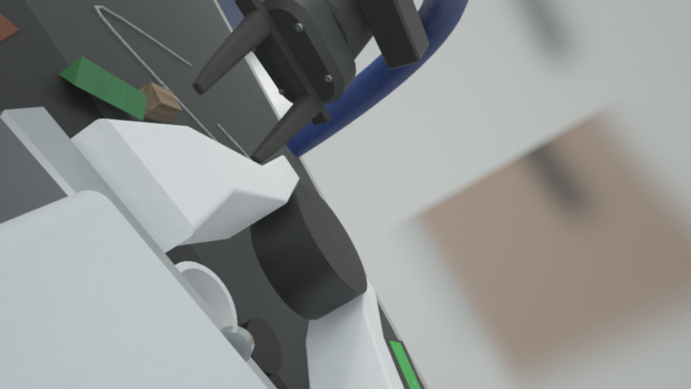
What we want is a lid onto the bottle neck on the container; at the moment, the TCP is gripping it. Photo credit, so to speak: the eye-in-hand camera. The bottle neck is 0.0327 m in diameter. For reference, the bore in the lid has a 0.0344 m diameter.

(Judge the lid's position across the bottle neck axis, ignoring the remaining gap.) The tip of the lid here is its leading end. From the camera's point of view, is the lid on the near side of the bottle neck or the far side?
The near side.

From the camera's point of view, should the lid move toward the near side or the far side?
Toward the far side.

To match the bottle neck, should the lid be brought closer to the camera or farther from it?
Farther

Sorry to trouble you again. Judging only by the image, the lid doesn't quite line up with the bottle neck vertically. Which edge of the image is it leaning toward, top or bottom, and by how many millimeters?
Bottom, 1.9 mm

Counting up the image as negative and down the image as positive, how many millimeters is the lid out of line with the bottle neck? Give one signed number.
+1.9 mm
